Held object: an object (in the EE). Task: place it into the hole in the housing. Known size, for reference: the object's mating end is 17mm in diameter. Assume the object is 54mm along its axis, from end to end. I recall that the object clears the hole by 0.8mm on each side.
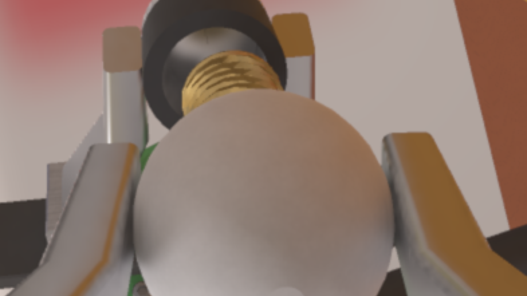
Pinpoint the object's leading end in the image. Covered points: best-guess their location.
x=230, y=93

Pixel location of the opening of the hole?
x=215, y=77

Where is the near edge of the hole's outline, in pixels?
x=204, y=29

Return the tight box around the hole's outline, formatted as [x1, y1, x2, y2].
[162, 27, 268, 126]

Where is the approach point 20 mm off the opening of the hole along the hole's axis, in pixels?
x=227, y=129

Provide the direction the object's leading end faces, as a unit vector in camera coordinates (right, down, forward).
[-0.12, -0.30, 0.95]

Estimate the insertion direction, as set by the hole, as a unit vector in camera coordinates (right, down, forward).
[-0.11, -0.27, 0.96]

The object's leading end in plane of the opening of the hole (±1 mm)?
No

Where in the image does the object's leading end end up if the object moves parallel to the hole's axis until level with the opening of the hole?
x=228, y=82

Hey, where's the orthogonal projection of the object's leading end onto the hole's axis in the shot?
x=218, y=88

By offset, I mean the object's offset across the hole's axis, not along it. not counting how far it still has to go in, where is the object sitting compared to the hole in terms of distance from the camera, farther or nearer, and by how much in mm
farther, 1.4 mm

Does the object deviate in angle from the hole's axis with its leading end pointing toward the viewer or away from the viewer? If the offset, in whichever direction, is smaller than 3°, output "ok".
ok

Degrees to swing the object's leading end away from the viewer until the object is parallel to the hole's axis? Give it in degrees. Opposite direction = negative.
2

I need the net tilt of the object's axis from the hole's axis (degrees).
2°
